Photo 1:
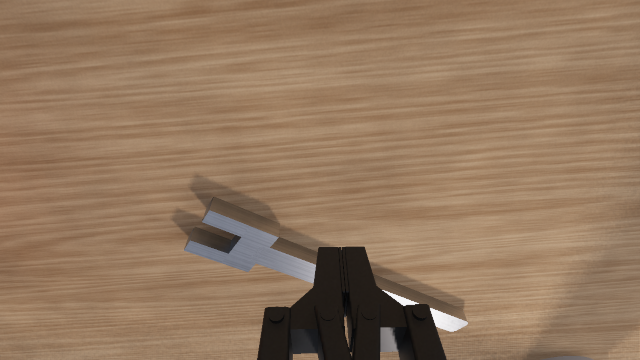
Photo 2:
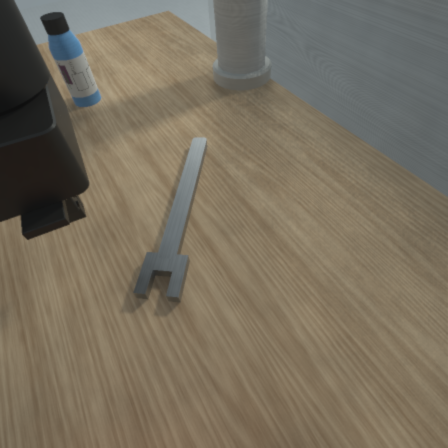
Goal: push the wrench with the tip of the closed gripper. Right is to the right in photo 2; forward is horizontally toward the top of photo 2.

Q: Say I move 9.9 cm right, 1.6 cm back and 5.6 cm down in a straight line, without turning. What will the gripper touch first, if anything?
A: The wrench
